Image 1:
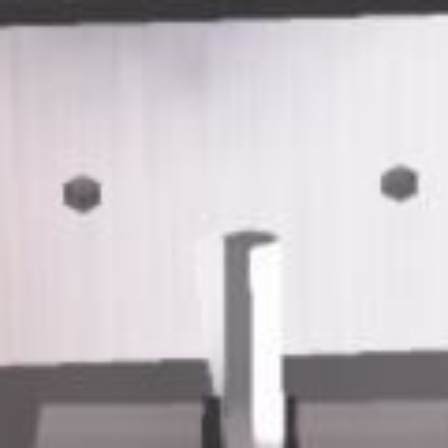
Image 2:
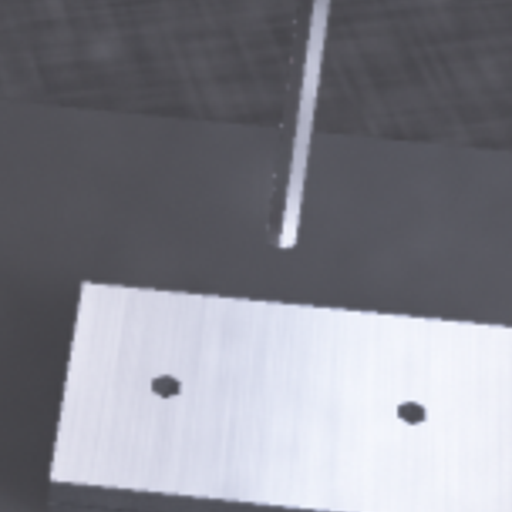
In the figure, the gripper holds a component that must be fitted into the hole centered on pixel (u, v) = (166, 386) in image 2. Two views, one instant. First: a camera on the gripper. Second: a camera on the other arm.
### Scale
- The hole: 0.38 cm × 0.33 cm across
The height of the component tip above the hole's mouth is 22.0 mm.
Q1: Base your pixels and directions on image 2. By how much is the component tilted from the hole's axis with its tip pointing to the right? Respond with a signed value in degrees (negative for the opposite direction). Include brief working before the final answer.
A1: Tip at [280, 239]
20 mm back along its center line: [301, 88]
If it were straight, that would be at [300, 95]
The difference has a component of 0.4 px to the right
At about 10.01 px/mm, that's 0.4 / 10.01 = 0.0 mm
Its back end leans asin(0.0 / 20) = 0° that way
=> 0
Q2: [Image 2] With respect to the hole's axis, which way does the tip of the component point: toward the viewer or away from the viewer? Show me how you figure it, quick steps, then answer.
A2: Tip at [280, 239]
20 mm back along its center line: [301, 88]
If it were straight, that would be at [300, 95]
The difference has a component of 7.0 px away from the viewer
At about 6.39 px/mm, that's 7.0 / 6.39 = 1.1 mm
Its back end leans asin(1.1 / 20) = 3° that way, so its tip points toward the viewer
=> toward
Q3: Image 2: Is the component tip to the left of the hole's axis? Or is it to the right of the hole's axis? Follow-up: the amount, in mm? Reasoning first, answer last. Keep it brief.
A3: Tip at [280, 239], hole at [166, 386]
Gap along the axis ≈ 22.0 mm
Pushed straight in, it lands at [261, 378]
Its miss has a component of 94.3 px to the right
Scale that way ≈ 8.78 px/mm
Offset = 94.3 / 8.78 = 10.7 mm
=> 10.7 mm right
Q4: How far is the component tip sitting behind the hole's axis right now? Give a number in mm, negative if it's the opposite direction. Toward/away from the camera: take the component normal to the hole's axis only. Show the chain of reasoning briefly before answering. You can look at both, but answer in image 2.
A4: Image 2: tip at [280, 239], hole at [166, 386]
Image 1: tip at [215, 252], hole at [82, 193]
Let g be the gap along the axis, d the offset away from image 2's camera, and s the offset to the right in image 2
s ≈ 10.7 mm
In image 2 it looks 16.8 mm out along the axis: 0.68 g + 0.73 d - 0.02 s = 16.8
In image 1 it looks 3.9 mm out along the axis: 0.34 g - 0.94 d - 0.08 s = 3.9
Solving: g = 21.9 mm, d = 2.9 mm
=> 2.9
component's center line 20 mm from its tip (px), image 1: [229, 348]
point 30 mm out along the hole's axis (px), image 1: [73, 335]
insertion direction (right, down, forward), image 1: [-0.07, -0.21, 0.97]
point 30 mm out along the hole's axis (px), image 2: [183, 192]
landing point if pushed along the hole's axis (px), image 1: [204, 158]
